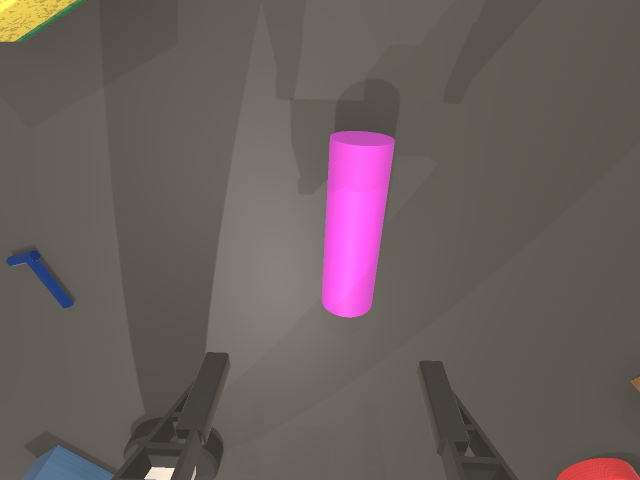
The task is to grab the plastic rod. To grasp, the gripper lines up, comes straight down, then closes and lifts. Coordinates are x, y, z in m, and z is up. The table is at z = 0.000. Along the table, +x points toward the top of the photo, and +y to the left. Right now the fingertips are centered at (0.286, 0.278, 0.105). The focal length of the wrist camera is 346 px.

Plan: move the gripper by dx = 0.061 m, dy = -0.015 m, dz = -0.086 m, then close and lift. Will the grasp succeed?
Yes.

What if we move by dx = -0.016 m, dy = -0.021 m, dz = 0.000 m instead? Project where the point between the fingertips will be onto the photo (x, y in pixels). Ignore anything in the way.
(375, 392)

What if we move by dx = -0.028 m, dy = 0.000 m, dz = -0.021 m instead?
(324, 370)

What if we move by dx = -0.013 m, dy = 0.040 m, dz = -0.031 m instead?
(240, 329)

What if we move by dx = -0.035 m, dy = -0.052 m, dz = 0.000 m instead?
(444, 425)

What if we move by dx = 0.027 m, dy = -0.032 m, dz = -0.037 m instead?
(399, 253)

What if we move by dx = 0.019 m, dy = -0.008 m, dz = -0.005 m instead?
(345, 316)

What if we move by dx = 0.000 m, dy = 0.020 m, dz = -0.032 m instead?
(282, 306)

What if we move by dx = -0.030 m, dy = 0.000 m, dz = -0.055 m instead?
(325, 322)
